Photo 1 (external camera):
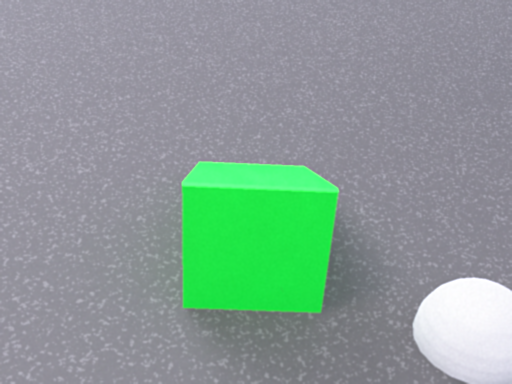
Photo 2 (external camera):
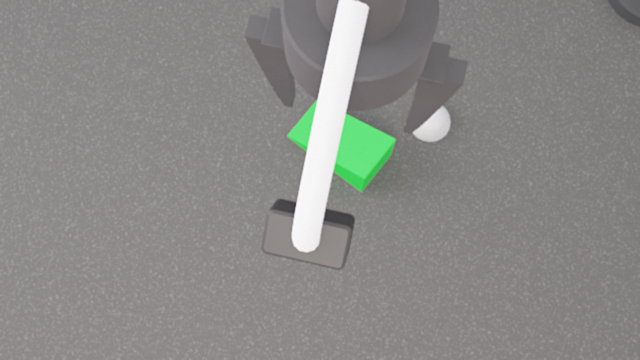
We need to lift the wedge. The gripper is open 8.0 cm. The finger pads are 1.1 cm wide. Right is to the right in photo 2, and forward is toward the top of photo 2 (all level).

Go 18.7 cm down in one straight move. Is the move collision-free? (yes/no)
yes
